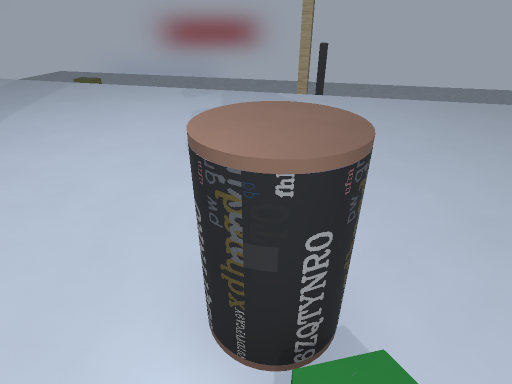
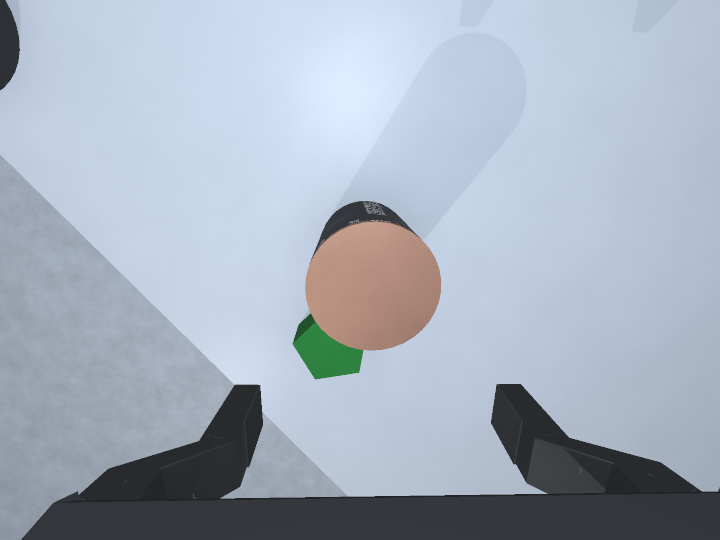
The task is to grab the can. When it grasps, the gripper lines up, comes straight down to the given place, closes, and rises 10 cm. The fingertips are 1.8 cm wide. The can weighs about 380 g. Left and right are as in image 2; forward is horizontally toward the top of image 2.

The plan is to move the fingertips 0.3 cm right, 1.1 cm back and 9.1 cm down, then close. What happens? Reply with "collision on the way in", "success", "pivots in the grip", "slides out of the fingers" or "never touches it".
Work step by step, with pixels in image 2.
Open fingertips: (300, 325) and (439, 326)
Their height above the table: 8.4 cm
Way in: clear.
The fingers overlap it by 2.6 cm from their tips.
They meet a corner or a slope.
That's too steep for friction to hold.
Answer: slides out of the fingers
